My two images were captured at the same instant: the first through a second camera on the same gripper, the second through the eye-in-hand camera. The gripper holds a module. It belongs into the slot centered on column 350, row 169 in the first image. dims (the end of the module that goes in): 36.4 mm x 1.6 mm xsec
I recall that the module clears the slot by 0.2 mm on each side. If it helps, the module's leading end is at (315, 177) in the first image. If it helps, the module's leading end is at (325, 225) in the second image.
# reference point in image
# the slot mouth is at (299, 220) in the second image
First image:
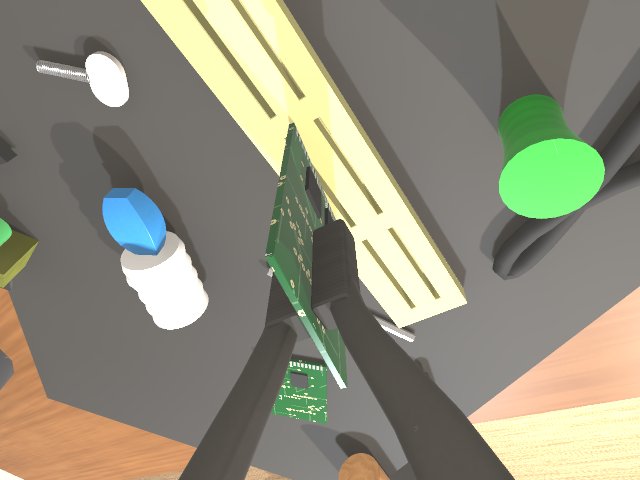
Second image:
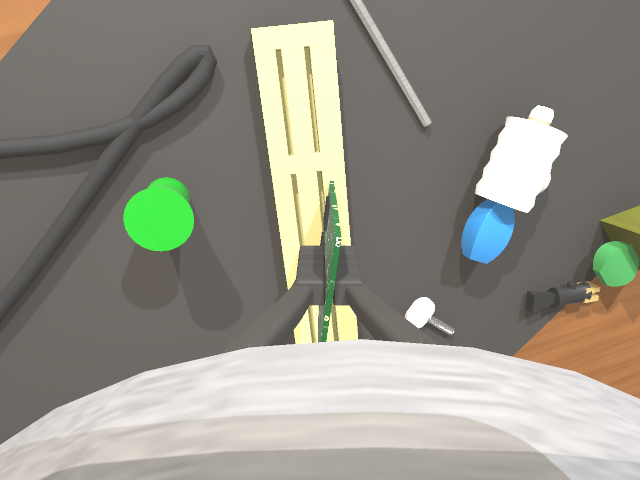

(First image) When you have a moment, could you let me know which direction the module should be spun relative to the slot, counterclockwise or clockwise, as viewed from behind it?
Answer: Counterclockwise

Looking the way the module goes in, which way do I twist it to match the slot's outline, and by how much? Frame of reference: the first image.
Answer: Counterclockwise, 13°

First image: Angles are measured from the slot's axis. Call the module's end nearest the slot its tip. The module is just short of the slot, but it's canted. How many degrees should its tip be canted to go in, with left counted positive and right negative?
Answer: -4°

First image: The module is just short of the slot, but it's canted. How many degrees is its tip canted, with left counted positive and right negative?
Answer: +4°

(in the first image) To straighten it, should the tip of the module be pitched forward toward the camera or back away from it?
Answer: The tip should be pitched forward toward the camera.

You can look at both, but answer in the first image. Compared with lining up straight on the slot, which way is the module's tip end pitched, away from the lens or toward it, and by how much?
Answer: Away from the lens, 2°

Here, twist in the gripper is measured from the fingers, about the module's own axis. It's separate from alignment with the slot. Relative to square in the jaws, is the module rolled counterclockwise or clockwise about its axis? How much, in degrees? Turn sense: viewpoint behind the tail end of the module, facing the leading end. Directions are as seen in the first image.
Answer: Clockwise, 7°

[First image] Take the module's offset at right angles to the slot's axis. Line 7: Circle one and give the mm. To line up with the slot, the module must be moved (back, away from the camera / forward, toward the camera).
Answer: Forward, toward the camera, 4 mm

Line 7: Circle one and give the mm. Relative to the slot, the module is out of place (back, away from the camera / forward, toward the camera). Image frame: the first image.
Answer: Back, away from the camera, 4 mm

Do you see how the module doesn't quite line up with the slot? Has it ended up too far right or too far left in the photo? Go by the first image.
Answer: It's ended up too far left.
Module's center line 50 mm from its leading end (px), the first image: (312, 284)
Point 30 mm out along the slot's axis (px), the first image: (348, 226)
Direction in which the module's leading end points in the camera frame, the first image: [0.00, -0.57, 0.82]
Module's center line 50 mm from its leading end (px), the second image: (328, 281)
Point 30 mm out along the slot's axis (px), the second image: (301, 248)
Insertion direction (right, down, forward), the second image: [-0.08, -0.35, 0.93]
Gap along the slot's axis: 0 mm
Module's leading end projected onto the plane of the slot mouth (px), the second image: (325, 224)
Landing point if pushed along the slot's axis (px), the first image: (315, 177)

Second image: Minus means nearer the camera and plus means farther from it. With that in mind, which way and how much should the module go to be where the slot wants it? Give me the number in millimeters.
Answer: -4 mm
